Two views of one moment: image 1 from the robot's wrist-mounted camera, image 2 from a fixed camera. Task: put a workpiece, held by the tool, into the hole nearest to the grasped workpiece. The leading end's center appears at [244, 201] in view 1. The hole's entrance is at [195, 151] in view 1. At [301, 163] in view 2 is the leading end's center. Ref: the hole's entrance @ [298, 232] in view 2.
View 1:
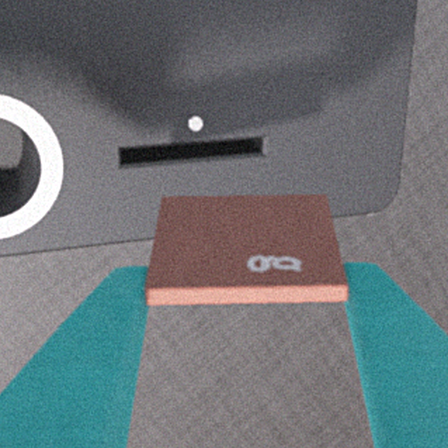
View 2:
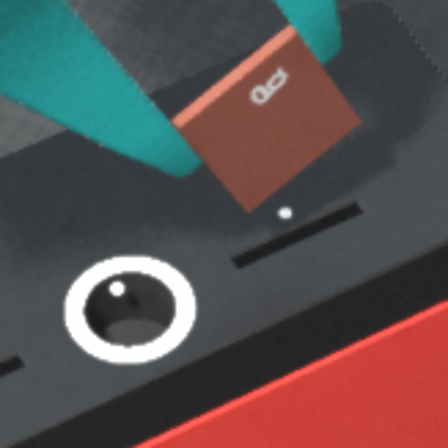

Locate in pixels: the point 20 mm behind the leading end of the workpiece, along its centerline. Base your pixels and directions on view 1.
[246, 255]
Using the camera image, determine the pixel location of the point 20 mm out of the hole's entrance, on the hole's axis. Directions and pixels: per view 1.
[243, 190]
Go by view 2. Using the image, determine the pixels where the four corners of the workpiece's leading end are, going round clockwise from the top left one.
[242, 205], [355, 113], [361, 122], [248, 213]
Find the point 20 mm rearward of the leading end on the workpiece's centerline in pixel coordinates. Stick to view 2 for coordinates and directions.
[259, 110]
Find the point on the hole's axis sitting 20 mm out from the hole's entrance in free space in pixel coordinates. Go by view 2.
[296, 159]
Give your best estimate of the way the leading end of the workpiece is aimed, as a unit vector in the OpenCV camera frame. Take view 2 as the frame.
[0.29, 0.31, 0.90]
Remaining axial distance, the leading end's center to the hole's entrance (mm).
20.5 mm
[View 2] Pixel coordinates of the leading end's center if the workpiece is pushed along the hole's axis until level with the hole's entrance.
[303, 239]
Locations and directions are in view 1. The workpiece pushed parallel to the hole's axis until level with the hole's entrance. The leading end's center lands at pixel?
[195, 161]
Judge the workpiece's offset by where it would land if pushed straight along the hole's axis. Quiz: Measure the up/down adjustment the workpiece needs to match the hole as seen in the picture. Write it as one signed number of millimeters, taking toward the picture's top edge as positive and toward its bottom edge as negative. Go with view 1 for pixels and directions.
+1.6 mm
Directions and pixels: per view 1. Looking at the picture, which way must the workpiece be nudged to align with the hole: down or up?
Up
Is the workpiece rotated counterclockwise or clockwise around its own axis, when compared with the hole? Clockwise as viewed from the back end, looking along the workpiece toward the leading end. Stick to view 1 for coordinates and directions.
counterclockwise
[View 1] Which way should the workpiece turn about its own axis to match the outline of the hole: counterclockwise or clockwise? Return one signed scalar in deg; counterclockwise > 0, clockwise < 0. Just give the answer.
-3
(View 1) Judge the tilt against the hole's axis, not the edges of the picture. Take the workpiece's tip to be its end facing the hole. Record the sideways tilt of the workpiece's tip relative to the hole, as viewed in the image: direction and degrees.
Right, 22°
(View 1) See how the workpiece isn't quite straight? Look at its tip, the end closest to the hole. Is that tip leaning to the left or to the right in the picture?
Right
